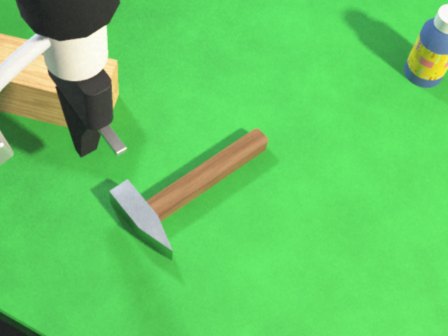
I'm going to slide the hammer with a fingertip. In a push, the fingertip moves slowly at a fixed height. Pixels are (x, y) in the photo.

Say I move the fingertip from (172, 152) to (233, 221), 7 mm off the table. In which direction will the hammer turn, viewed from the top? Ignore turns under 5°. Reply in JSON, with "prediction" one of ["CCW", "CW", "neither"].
{"prediction": "CW"}
